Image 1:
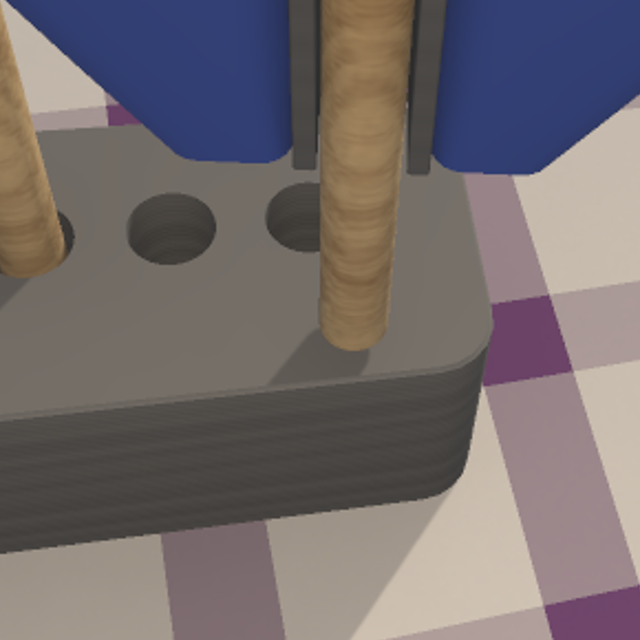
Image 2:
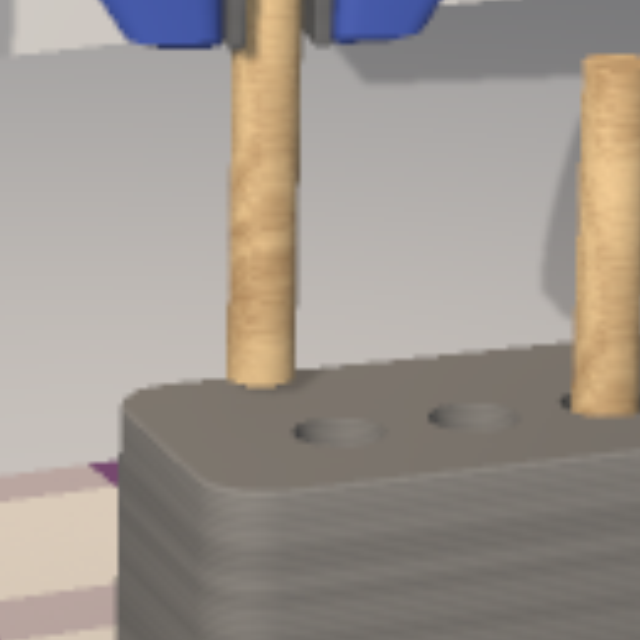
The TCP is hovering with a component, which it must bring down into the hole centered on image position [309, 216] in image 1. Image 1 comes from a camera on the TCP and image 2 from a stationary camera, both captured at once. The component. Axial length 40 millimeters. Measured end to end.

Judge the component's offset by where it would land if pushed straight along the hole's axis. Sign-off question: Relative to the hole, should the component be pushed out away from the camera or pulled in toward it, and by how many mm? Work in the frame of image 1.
Out away from the camera, 10.8 mm
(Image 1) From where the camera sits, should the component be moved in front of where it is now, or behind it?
behind
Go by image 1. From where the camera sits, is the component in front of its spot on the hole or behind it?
in front
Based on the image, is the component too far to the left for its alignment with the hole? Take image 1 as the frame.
No
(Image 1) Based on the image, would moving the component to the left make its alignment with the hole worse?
No
